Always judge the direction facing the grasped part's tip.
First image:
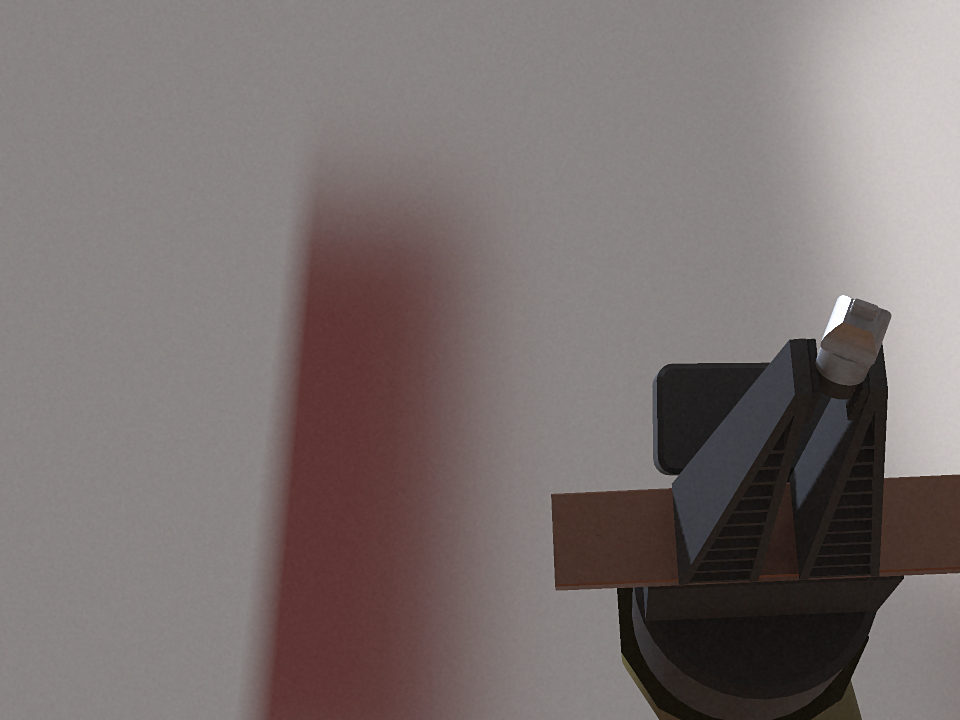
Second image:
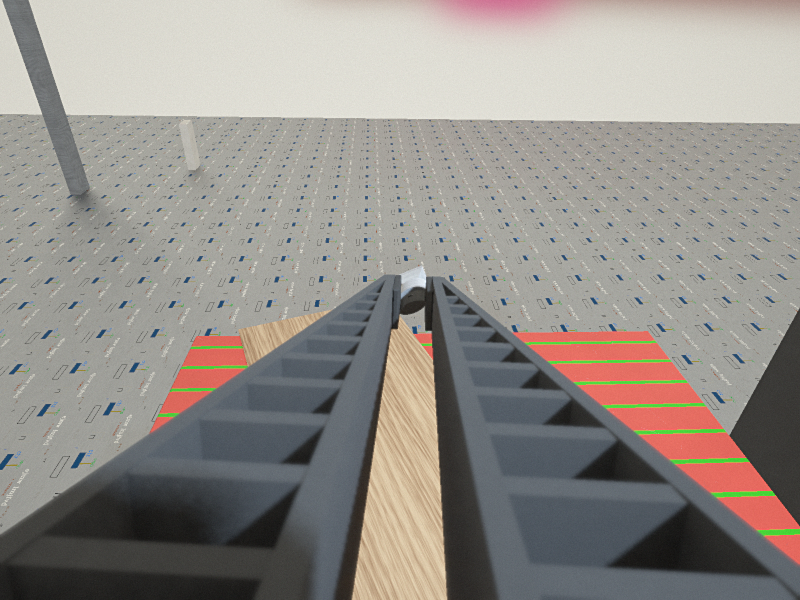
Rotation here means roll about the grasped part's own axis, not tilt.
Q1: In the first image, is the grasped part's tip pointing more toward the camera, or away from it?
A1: Toward
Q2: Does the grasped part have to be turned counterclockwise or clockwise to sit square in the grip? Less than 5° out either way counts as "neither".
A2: Counterclockwise
